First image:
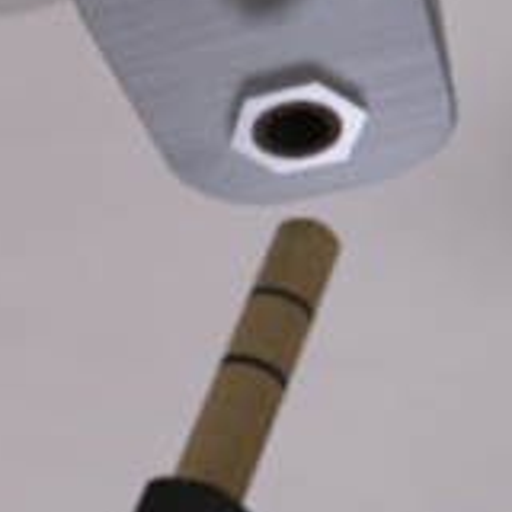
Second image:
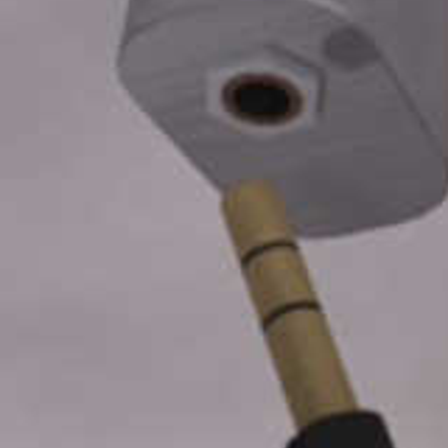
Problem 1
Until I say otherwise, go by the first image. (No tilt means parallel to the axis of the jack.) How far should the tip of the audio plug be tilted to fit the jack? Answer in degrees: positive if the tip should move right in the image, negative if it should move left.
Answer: -21°

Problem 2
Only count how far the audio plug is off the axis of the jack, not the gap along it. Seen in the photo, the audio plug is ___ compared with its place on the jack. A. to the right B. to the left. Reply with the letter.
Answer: A

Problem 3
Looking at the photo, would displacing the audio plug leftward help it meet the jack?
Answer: Yes

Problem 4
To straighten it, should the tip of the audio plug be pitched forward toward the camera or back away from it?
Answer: The tip should be pitched forward toward the camera.
